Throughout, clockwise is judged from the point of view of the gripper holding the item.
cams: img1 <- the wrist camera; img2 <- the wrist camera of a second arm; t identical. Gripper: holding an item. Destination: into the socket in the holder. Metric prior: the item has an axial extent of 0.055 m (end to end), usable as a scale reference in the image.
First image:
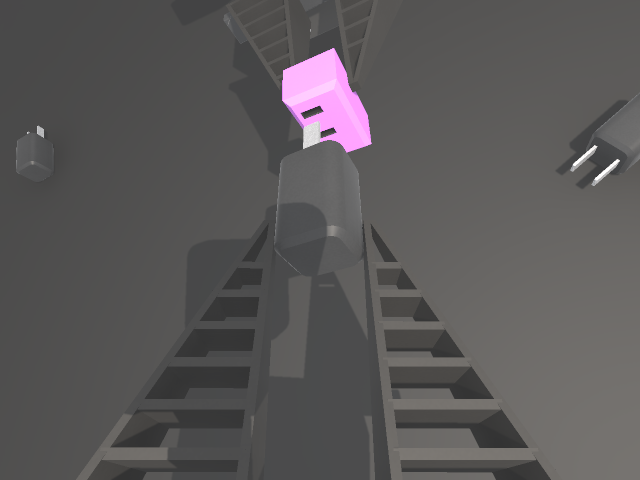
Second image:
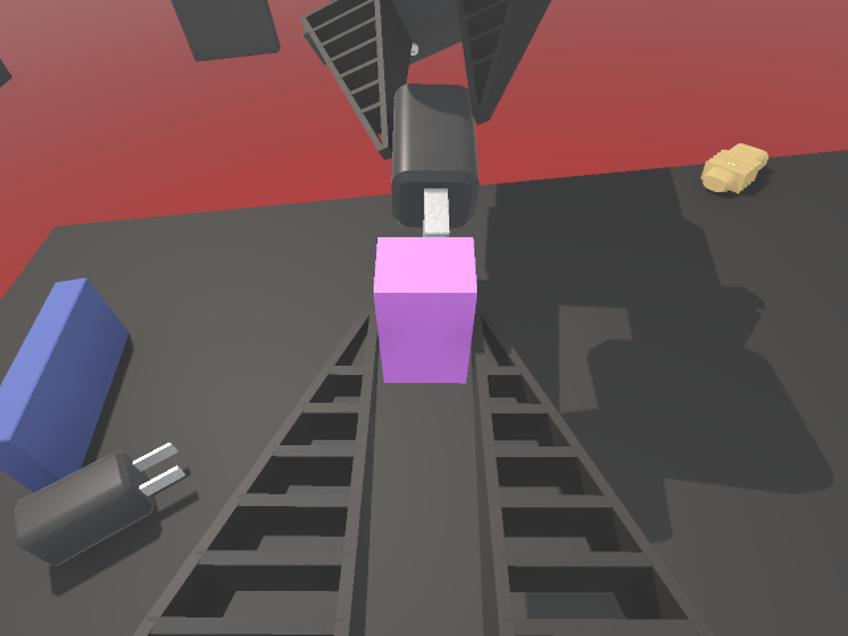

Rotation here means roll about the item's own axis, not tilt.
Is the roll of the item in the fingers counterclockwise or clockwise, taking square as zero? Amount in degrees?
27° counterclockwise
